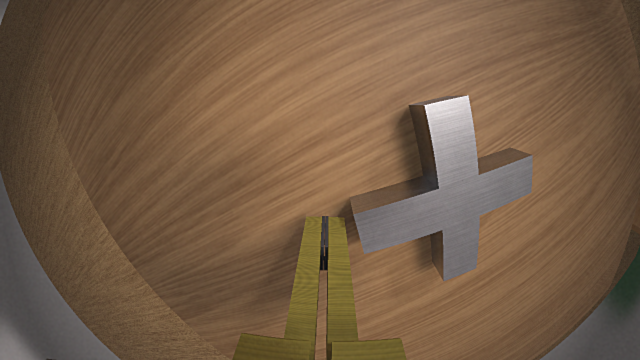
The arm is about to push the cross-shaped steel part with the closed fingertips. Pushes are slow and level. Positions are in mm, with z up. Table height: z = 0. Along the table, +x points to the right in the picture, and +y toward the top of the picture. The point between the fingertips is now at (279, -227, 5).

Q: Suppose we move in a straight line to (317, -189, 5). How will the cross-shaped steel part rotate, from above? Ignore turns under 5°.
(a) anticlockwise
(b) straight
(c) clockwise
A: c
